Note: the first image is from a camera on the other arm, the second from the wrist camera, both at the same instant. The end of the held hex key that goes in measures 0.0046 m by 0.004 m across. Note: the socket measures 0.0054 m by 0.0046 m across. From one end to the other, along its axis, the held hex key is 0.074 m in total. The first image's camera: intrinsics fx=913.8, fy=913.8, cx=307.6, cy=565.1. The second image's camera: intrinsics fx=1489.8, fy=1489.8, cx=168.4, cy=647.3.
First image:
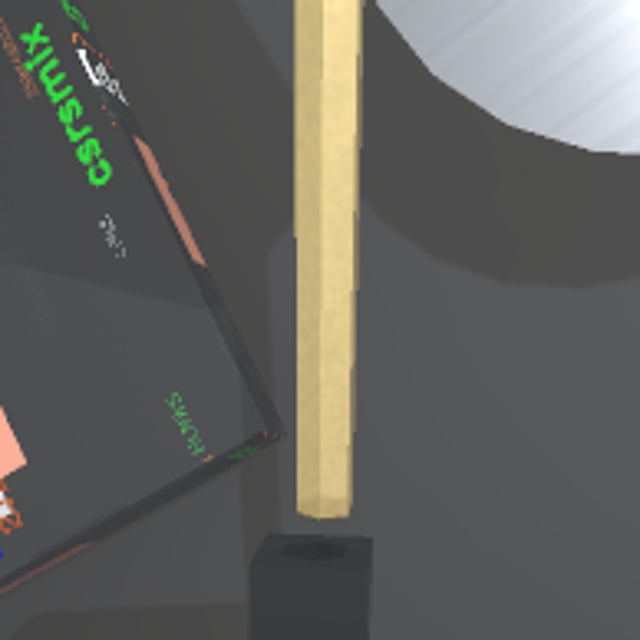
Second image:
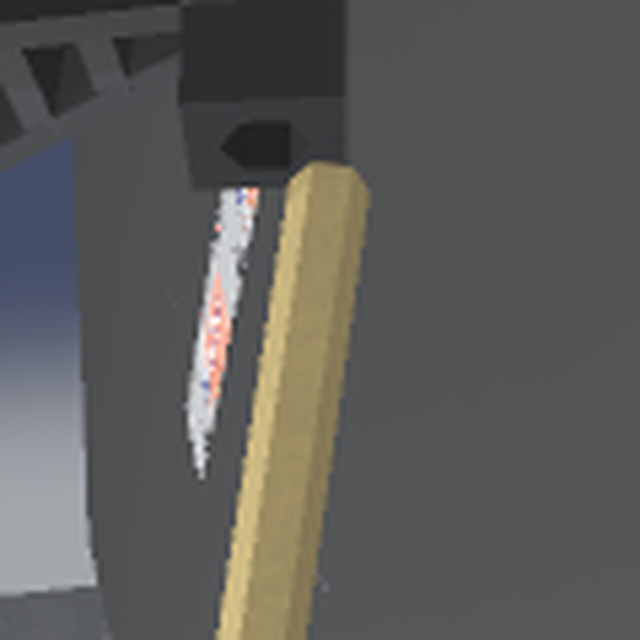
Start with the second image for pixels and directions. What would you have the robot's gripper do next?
Tilt the held hex key's tail end 8 degrees to the right, pivoting on its tip. Roll it 5 degrees anticlockwise, as seen from its tail end. Shift the held hex key 3.7 mm to the left. Then push it straight in.
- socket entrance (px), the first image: x=314, y=550
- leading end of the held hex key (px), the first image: x=324, y=511
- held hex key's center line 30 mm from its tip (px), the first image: x=329, y=82
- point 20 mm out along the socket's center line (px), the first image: x=318, y=274
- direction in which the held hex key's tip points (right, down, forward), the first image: [0.00, 0.91, 0.42]
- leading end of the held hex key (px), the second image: x=330, y=181
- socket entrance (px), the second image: x=265, y=146
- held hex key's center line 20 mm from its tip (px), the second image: x=281, y=505
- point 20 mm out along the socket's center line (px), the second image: x=264, y=468
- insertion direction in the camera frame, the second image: [0.02, -0.96, 0.27]
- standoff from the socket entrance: 2.2 mm
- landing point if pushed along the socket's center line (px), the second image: x=330, y=147
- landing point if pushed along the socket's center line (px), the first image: x=324, y=538

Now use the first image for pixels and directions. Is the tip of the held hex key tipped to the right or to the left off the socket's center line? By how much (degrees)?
0 degrees
